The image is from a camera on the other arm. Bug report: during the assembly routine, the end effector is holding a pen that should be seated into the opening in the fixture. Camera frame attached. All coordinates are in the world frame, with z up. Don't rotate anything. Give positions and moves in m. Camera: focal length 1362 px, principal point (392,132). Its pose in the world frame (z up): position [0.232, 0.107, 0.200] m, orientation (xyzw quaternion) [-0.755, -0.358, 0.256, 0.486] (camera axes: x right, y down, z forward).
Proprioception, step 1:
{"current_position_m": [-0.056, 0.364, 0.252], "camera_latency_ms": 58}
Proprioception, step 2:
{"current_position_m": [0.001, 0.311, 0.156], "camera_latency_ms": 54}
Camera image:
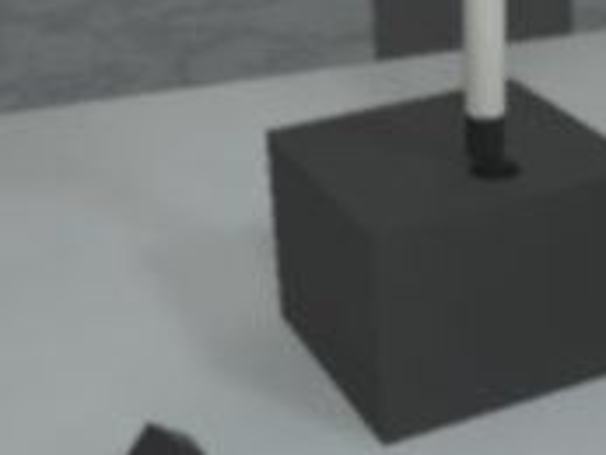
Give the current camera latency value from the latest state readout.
54 ms
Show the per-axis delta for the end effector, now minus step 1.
[0.057, -0.053, -0.096]
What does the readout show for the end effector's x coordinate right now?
0.001
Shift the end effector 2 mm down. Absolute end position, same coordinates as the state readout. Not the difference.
[0.001, 0.311, 0.154]
